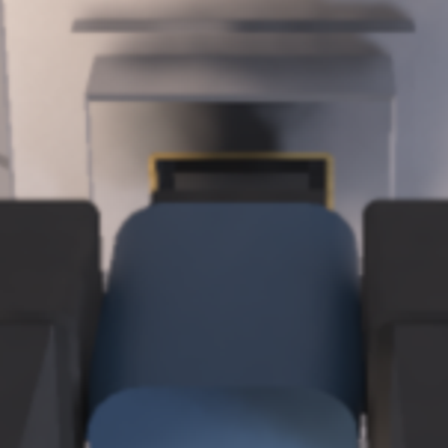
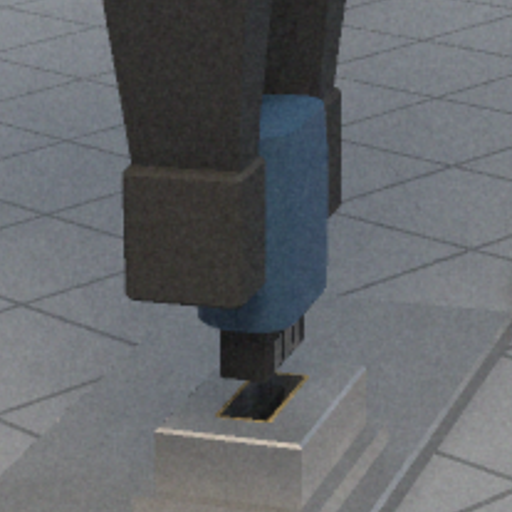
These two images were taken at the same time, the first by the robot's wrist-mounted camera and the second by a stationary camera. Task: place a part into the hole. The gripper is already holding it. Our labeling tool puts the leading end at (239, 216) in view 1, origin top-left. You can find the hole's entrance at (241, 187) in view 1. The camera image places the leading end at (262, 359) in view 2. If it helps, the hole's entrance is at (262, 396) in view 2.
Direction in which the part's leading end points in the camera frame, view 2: [0.08, 0.92, 0.39]
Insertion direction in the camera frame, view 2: [0.08, 0.92, 0.39]
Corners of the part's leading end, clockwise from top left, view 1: (151, 187), (326, 187), (326, 245), (153, 245)
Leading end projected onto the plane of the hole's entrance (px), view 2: (262, 396)
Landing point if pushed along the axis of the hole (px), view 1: (241, 187)
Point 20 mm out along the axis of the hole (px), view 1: (232, 336)
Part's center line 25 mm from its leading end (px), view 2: (262, 141)
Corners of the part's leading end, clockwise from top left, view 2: (259, 336), (304, 340), (266, 383), (220, 378)
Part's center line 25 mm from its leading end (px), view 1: (225, 424)
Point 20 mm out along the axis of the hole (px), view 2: (262, 225)
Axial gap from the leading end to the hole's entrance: 4 mm
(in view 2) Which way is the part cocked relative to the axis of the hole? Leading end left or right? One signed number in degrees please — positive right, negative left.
0.0
